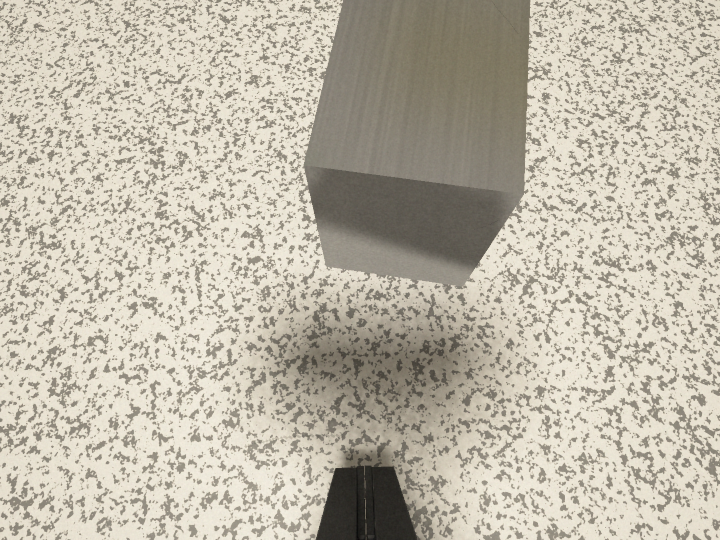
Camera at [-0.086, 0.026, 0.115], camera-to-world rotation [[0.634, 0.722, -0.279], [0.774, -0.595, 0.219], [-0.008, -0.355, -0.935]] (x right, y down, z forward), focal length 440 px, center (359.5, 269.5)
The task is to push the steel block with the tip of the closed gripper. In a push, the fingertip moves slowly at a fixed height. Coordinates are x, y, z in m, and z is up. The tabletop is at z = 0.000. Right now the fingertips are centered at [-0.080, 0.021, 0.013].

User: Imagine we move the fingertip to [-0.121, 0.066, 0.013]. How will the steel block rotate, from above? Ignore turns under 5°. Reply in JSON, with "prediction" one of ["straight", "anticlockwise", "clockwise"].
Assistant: {"prediction": "straight"}

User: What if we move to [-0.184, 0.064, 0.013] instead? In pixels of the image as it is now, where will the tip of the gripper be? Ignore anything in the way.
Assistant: [253, 79]

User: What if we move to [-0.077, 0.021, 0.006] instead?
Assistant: [372, 485]

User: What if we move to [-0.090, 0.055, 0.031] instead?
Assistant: [463, 322]

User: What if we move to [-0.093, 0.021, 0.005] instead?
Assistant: [330, 428]

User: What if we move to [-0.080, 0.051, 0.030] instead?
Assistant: [485, 374]
